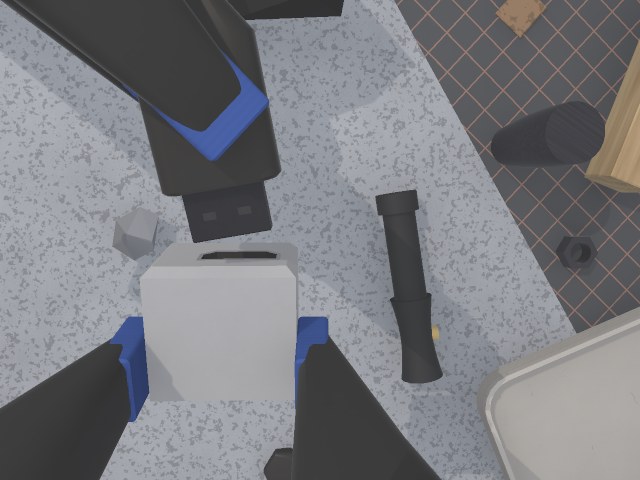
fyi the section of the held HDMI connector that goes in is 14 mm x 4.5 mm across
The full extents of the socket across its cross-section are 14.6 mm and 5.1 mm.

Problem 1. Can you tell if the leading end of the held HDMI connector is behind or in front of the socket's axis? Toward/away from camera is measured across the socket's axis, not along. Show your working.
Tip at (234, 233), socket at (240, 255)
Gap along the axis ≈ 7.0 mm
Pushed straight in, it lands at (235, 271)
Its miss has a component of 15.5 px toward the viewer
Scale that way ≈ 1.52 px/mm
Offset = 15.5 / 1.52 = 10.2 mm
Answer: In front

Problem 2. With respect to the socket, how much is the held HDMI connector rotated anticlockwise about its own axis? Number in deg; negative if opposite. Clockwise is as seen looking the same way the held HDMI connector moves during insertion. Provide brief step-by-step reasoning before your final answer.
Across its tip, its midline runs from (196, 240) to (272, 227)
Matched to the socket, that would run from (195, 240) to (272, 227)
So it's rolled about 1° clockwise
Answer: -1
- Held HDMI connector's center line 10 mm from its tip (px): (222, 178)
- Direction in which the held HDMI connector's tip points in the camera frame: [0.17, 0.95, 0.26]
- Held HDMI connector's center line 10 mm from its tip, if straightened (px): (232, 178)
